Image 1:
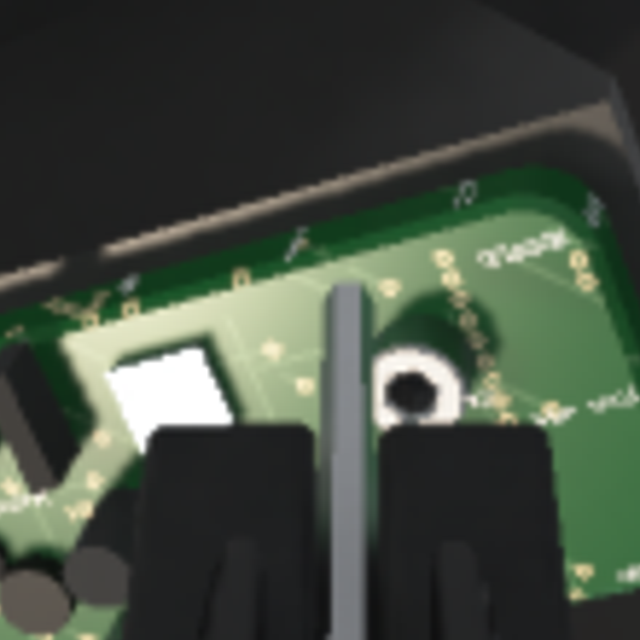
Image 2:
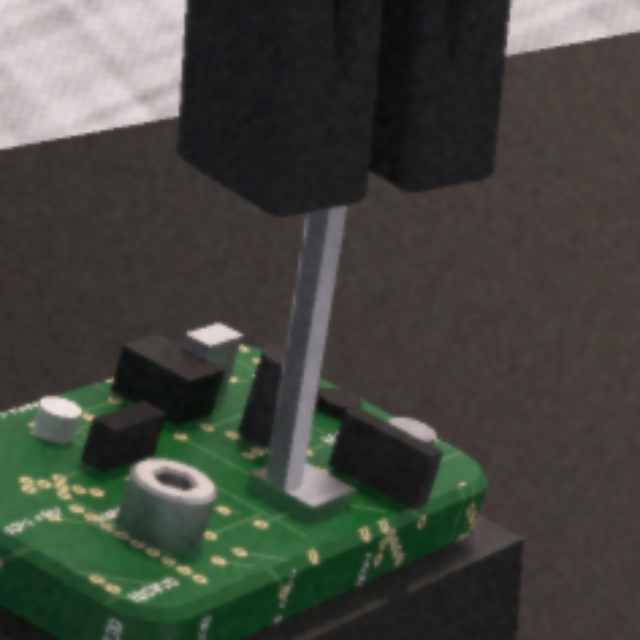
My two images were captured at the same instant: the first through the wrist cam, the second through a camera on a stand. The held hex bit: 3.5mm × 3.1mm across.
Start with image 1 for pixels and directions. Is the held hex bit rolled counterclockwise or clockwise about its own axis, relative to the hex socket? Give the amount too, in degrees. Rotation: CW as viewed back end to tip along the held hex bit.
Can't tell exactly from this view: probably between 48.0 degrees clockwise and 17.0 degrees clockwise. I'd look again from closer, or from another side.
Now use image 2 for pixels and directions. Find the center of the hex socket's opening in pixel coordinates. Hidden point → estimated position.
(175, 478)
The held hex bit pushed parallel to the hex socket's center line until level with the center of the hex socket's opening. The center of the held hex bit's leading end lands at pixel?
(268, 530)
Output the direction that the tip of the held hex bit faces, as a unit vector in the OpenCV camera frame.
[-0.13, 0.87, 0.48]
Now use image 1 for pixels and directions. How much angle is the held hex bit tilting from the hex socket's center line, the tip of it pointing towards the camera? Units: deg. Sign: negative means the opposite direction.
-5.4
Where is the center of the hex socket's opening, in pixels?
(411, 396)
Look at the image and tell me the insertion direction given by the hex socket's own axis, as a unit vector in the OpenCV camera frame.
[0.21, -0.49, 0.85]
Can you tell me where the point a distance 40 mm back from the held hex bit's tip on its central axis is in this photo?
(347, 613)
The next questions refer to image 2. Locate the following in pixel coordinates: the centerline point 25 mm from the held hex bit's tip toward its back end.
(323, 233)
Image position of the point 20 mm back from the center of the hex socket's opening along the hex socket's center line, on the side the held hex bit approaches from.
(234, 277)
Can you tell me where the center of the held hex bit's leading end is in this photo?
(282, 483)
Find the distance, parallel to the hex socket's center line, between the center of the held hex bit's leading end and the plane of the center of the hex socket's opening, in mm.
5 mm
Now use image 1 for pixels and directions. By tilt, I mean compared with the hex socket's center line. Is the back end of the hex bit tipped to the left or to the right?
right
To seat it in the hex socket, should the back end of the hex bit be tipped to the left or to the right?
left
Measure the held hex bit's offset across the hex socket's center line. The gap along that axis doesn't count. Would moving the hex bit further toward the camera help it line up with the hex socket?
No
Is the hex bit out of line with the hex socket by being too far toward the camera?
Yes
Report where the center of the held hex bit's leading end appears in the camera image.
(348, 300)
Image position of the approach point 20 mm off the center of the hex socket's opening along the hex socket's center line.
(359, 543)
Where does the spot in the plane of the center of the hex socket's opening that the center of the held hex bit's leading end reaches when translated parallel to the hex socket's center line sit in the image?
(361, 270)
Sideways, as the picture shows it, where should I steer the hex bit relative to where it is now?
Further right
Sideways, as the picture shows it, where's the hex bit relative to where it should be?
Too far left
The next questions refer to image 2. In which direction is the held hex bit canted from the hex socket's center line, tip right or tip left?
Right
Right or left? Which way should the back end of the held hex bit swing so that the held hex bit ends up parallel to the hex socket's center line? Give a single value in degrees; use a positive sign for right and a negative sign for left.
7.0
